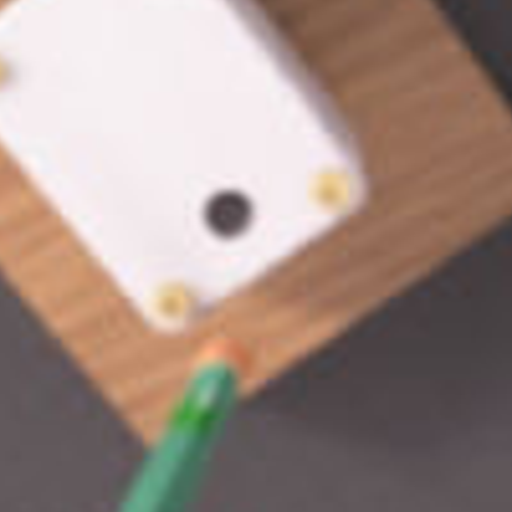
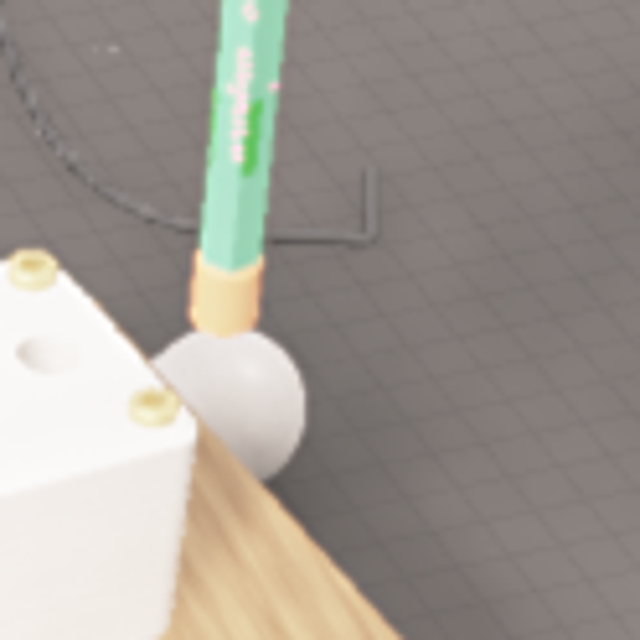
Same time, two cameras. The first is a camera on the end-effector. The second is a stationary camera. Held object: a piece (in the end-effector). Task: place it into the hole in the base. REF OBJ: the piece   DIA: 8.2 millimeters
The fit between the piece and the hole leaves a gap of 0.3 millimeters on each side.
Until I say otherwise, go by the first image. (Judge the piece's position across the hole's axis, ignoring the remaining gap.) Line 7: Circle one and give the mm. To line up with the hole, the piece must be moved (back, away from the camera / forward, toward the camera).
Forward, toward the camera, 21.4 mm

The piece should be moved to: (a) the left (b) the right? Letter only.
a

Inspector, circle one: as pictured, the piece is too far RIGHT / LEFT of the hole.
Right

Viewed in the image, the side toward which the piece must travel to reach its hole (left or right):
Left

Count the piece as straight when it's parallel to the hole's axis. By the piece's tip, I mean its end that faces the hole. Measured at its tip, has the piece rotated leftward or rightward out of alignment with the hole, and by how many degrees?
Rightward, 7°

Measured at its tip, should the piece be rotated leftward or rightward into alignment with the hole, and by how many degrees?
Leftward, 7°
